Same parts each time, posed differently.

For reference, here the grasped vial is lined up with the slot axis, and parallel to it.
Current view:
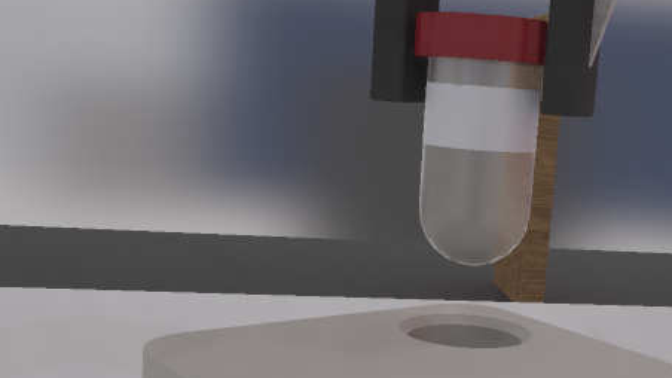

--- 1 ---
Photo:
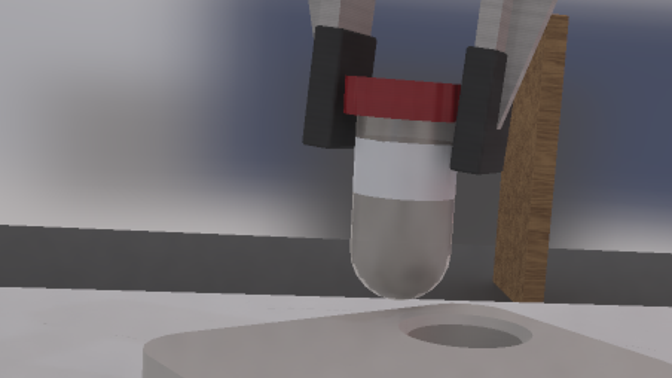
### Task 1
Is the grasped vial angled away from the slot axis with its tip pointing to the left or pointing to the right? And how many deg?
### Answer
0°
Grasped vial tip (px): [397, 298]
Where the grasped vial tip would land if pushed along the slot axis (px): [397, 303]
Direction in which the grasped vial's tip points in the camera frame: [-0.08, 0.98, 0.19]

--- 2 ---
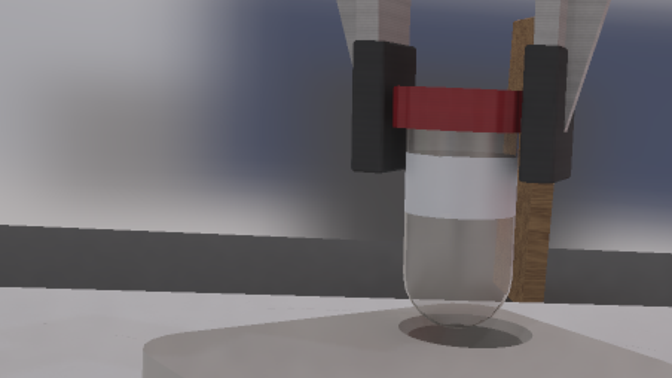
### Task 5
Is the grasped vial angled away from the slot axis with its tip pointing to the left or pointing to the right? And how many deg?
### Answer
Right, 2°
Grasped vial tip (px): [456, 326]
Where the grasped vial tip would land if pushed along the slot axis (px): [455, 328]
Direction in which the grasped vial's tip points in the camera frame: [-0.04, 0.98, 0.17]

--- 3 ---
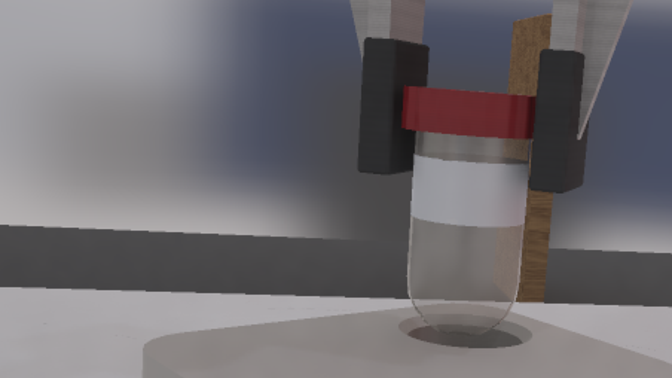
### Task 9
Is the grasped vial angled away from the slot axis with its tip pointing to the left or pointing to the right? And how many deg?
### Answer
0°
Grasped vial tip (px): [459, 333]
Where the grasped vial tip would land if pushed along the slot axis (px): [459, 334]
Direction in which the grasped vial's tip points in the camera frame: [-0.08, 0.98, 0.19]

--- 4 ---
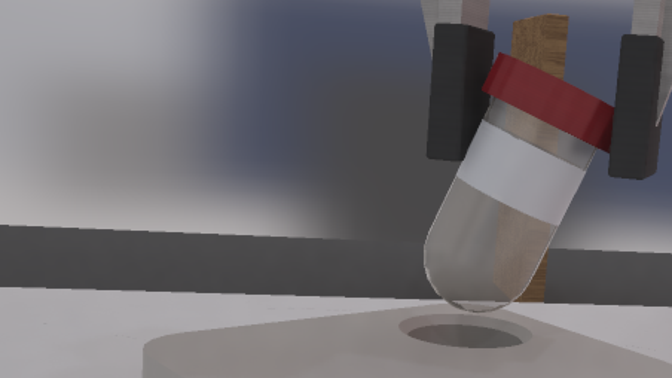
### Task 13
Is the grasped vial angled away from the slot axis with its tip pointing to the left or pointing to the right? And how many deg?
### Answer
Left, 22°
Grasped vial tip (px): [455, 305]
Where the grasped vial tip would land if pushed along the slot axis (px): [453, 334]
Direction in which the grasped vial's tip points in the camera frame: [-0.44, 0.88, 0.16]

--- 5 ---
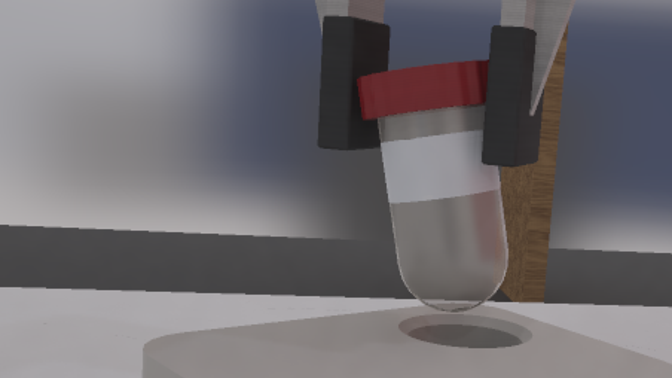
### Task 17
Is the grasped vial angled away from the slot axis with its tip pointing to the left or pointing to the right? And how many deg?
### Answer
Right, 12°
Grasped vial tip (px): [460, 309]
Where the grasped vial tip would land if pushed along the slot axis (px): [458, 331]
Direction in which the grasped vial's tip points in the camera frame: [0.13, 0.98, 0.14]

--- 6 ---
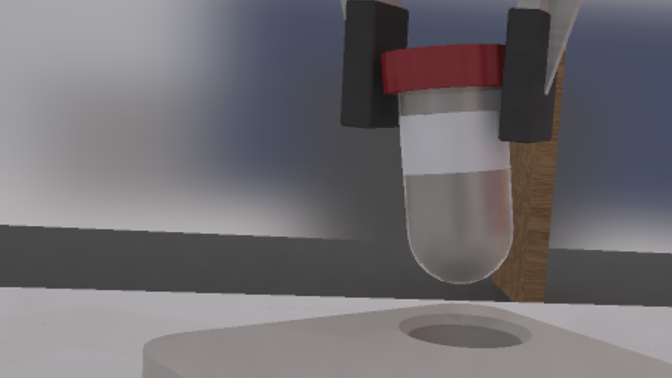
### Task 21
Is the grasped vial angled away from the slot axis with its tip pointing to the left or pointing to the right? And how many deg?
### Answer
Right, 8°
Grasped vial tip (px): [463, 282]
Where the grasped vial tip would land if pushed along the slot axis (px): [460, 320]
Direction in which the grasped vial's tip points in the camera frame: [0.06, 0.99, 0.14]
